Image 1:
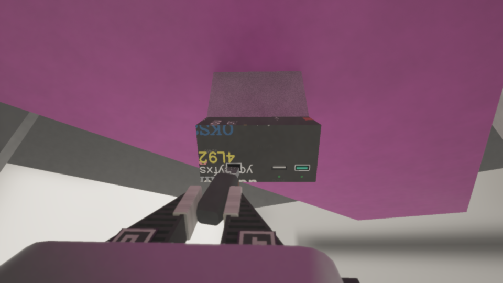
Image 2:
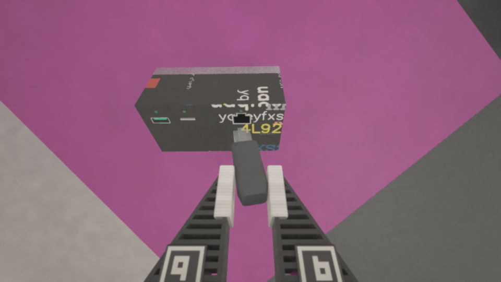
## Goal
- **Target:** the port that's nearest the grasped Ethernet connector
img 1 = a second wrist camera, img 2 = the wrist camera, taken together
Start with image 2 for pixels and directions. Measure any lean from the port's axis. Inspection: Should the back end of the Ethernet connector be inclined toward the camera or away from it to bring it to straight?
The back end should be inclined 7° away from the camera.
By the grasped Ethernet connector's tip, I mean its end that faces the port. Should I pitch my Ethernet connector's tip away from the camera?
No.
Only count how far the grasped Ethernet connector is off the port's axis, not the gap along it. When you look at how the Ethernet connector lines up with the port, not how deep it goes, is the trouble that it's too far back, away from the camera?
Yes
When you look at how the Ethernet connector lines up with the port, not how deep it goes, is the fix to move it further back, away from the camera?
No
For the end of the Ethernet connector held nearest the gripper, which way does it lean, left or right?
right
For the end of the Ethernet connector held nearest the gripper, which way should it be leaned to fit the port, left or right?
left
